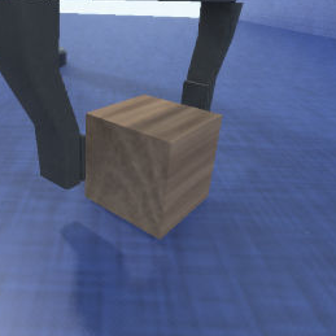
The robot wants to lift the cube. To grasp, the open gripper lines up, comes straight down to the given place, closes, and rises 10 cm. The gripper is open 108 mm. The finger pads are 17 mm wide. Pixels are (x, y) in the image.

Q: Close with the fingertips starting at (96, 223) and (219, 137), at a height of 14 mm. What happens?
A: It's held firmly, and lifts cleanly.
